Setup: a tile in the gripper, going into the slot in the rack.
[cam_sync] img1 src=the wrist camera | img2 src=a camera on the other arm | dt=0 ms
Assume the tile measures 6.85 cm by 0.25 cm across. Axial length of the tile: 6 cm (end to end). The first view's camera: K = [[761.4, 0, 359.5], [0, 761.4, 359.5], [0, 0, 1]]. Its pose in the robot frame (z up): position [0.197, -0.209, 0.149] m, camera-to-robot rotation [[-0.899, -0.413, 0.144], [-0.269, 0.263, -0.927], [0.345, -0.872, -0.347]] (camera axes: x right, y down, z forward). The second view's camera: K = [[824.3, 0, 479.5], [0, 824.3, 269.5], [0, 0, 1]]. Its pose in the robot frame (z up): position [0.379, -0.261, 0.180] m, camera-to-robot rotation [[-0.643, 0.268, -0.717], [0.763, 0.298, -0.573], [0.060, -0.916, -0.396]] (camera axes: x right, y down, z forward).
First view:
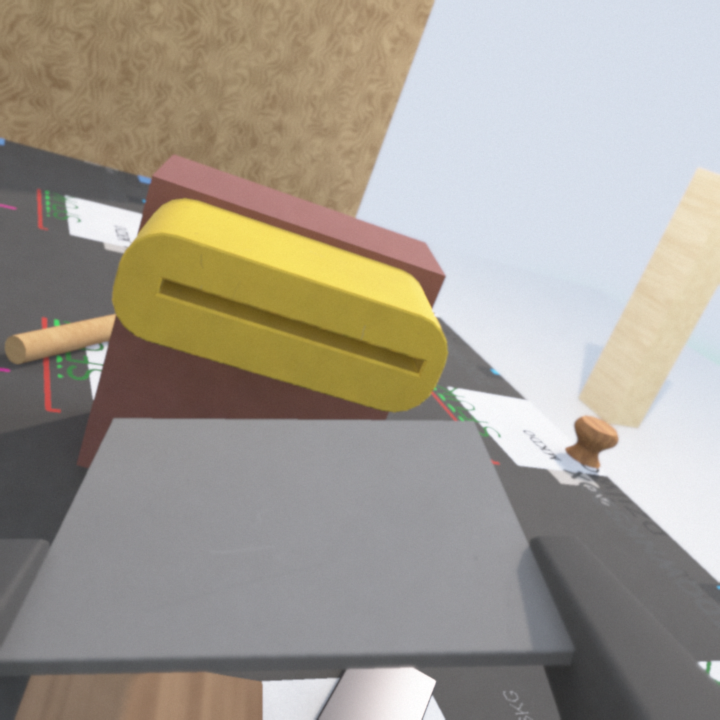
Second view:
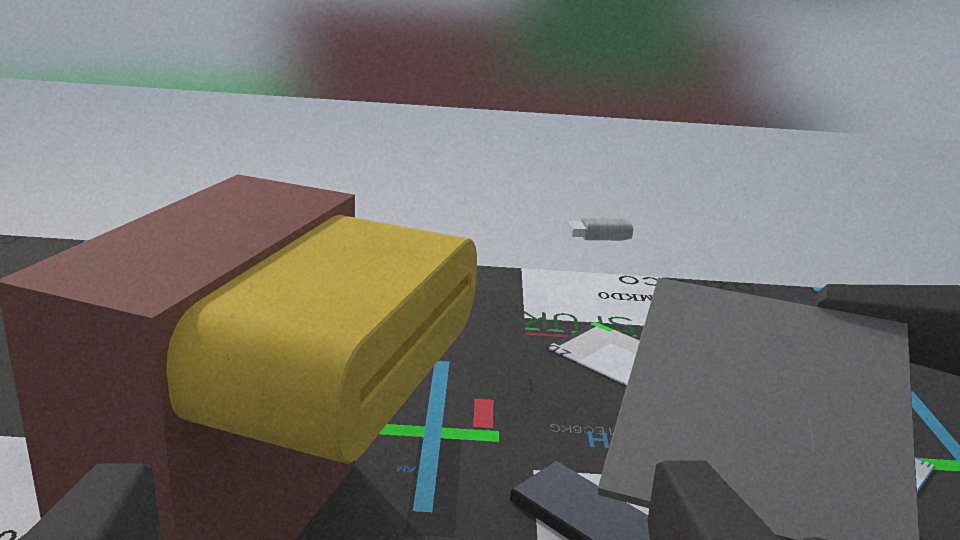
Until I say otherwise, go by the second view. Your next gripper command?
Twist the tile 18° clockwise, as seen from its rear end. Then push it straight in.
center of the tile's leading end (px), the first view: (297, 425)
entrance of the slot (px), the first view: (295, 329)
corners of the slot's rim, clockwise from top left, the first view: (161, 279), (424, 361), (418, 374), (157, 293)
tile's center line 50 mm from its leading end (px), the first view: (294, 603)
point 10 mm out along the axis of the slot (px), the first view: (295, 343)
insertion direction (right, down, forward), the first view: [-0.08, -0.39, 0.92]
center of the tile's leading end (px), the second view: (631, 372)
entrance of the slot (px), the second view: (424, 329)
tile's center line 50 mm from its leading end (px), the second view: (859, 423)
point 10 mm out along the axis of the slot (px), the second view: (461, 338)
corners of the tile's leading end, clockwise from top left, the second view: (657, 278), (656, 285), (597, 492), (598, 485)
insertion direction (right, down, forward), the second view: [-0.94, -0.18, 0.27]
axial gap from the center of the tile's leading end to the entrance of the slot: 52.2 mm
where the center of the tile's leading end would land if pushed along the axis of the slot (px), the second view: (424, 328)
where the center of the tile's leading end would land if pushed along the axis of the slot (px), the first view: (297, 328)
